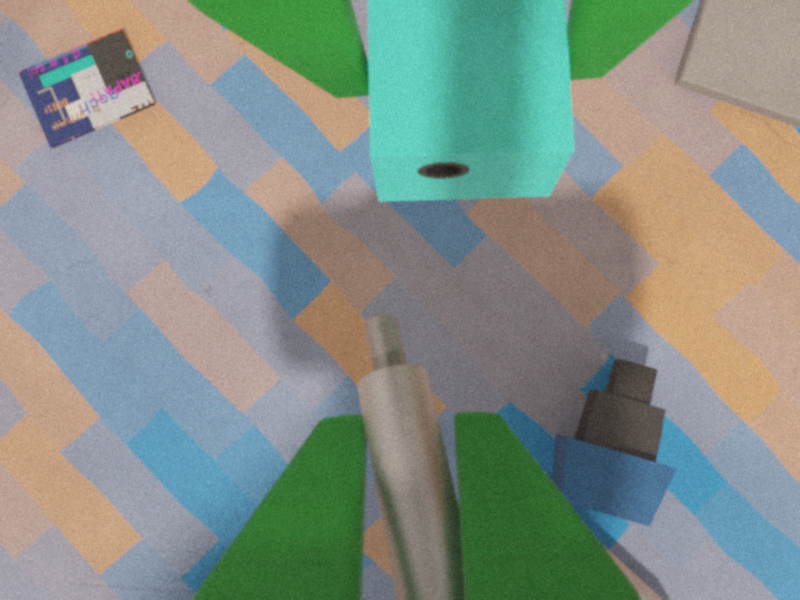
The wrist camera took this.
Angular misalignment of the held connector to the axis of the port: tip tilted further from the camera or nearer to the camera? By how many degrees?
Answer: Further, 18°
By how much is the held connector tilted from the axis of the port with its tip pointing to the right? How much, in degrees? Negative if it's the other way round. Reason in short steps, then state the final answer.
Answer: Tip at (380, 317)
30 mm back along its center line: (417, 499)
If it were straight, that would be at (383, 508)
The difference has a component of 35.4 px to the right
At about 6.63 px/mm, that's 35.4 / 6.63 = 5.3 mm
Its back end leans asin(5.3 / 30) = 10° that way, so its tip points to the left
Answer: -10
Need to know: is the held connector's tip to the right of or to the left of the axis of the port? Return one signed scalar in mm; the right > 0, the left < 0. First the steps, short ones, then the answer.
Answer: Tip at (380, 317), port at (443, 170)
Gap along the axis ≈ 24.6 mm
Pushed straight in, it lands at (377, 172)
Its miss has a component of 66.1 px to the left
Scale that way ≈ 5.99 px/mm
Offset = 66.1 / 5.99 = 11.0 mm
Answer: -11.0
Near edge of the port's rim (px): (443, 164)
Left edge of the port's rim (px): (425, 171)
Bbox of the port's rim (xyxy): [425, 164, 461, 176]
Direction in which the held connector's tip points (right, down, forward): [-0.19, -0.87, 0.45]
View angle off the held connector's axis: 64°
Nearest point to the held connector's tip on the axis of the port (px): (448, 316)
